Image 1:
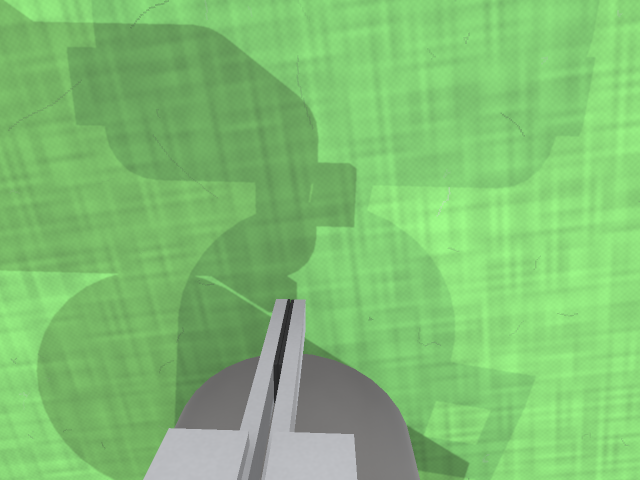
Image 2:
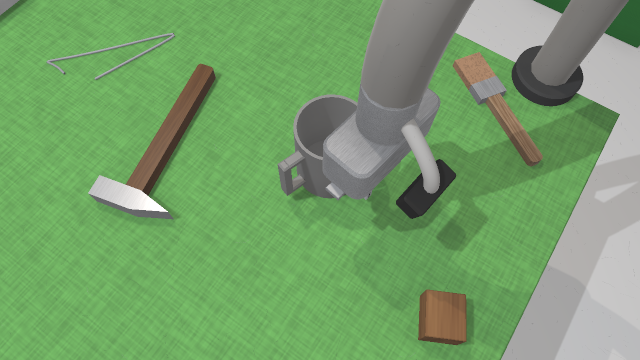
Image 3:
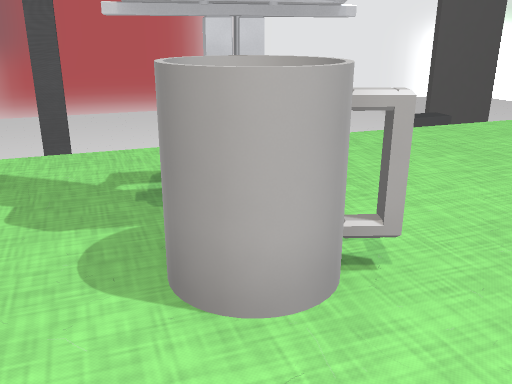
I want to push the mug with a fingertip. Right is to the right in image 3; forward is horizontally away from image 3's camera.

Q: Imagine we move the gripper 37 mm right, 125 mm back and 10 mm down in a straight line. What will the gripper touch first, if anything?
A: The mug
